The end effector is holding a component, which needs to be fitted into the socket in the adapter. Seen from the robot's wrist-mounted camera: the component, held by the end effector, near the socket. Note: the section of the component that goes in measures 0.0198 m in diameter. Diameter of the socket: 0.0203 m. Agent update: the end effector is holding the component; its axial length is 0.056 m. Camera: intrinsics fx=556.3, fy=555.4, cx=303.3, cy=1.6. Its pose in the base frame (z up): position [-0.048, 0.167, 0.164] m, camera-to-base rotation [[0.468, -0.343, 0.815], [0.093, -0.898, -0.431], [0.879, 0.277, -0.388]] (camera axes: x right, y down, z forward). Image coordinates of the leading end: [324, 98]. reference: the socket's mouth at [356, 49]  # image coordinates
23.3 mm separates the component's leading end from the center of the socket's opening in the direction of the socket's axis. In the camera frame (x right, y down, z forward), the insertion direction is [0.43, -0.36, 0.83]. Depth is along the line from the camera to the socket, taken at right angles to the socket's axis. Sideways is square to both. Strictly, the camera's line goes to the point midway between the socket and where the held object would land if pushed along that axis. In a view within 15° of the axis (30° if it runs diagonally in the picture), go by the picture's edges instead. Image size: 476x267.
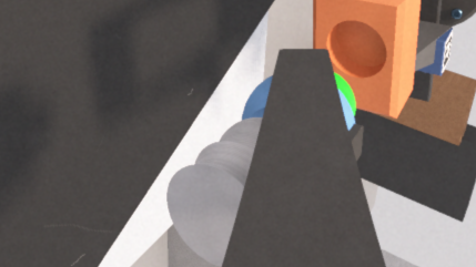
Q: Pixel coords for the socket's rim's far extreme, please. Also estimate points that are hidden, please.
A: [340, 69]
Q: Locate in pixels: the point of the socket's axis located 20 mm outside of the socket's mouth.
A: [331, 79]
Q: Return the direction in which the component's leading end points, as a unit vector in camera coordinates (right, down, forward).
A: [0.42, -0.28, 0.86]
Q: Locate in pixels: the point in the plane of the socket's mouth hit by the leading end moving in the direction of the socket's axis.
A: [353, 62]
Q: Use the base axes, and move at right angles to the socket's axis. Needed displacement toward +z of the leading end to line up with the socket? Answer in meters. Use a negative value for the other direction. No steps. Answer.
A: 0.000
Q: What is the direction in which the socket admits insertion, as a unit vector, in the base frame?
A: [1.00, 0.00, -0.05]
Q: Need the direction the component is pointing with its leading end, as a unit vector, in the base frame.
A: [1.00, -0.09, -0.04]
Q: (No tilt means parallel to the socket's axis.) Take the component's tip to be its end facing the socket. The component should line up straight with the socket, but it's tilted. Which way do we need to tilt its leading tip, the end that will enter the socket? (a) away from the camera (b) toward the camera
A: b
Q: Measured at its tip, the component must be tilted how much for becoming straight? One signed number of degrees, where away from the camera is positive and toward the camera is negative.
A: -4°
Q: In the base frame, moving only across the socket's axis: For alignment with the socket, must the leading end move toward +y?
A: Yes
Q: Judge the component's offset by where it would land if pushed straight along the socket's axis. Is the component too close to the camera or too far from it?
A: Too far
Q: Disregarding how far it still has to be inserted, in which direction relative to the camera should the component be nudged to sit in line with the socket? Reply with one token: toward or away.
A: toward
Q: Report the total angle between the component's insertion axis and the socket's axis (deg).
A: 5°
